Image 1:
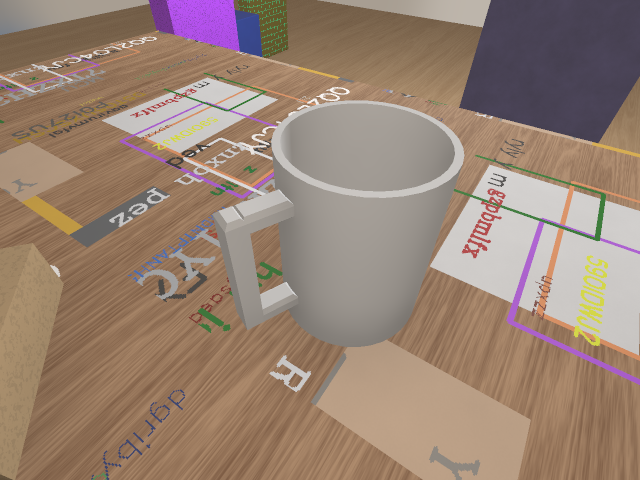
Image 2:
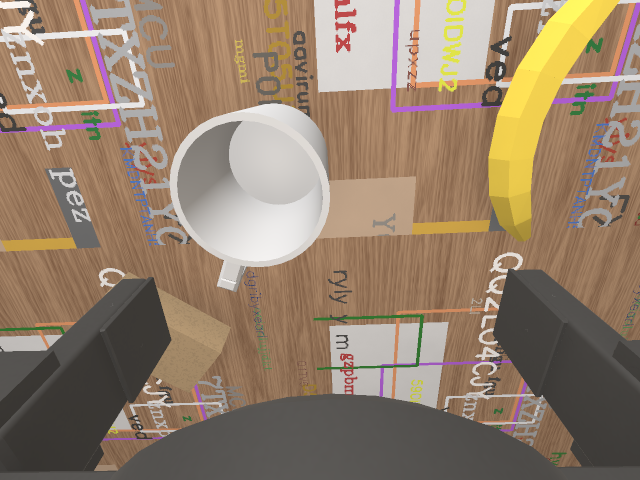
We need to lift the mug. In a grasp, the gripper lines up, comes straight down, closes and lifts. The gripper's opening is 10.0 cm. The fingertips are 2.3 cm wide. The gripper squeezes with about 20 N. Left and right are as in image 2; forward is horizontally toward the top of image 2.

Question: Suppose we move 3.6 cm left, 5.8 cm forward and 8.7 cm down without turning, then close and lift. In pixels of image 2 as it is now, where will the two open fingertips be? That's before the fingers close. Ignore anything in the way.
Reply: [144, 93] and [357, 85]

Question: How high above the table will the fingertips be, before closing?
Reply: 8.0 cm

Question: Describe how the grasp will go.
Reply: A finger catches its edge, and pushes it aside.

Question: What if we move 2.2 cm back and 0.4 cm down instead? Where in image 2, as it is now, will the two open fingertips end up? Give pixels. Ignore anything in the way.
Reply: [182, 354] and [477, 349]

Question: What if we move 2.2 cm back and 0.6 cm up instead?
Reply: [169, 378] and [491, 373]

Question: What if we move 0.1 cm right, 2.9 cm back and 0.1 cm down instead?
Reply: [184, 377] and [481, 373]

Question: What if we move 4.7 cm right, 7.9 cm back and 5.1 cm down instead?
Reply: [320, 370] and [506, 367]
